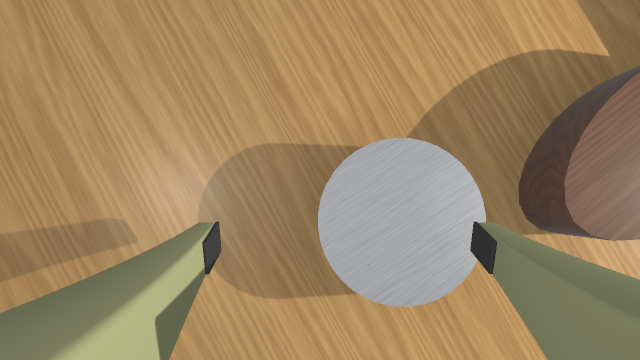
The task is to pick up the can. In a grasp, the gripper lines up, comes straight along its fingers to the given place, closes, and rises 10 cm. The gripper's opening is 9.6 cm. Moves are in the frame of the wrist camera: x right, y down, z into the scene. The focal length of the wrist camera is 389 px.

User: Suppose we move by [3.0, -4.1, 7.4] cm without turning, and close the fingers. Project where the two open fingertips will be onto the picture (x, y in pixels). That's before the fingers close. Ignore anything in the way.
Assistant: [306, 146] and [474, 145]

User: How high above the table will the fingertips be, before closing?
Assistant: 1.1 cm

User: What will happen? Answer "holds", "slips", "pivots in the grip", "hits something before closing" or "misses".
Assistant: slips
